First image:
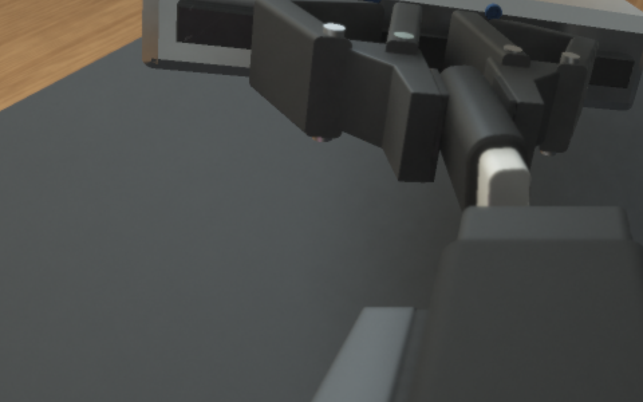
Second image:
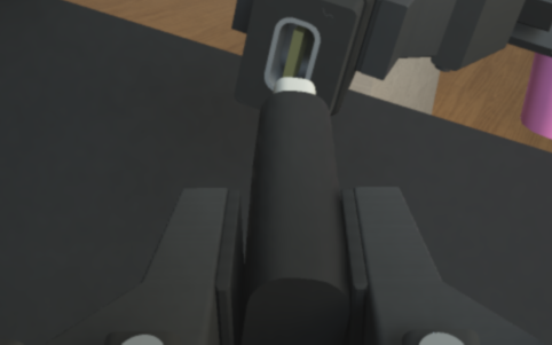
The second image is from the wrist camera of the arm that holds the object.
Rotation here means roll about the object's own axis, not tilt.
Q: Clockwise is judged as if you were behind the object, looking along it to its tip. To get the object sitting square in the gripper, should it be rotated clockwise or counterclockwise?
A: Counterclockwise
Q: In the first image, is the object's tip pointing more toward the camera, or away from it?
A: Toward
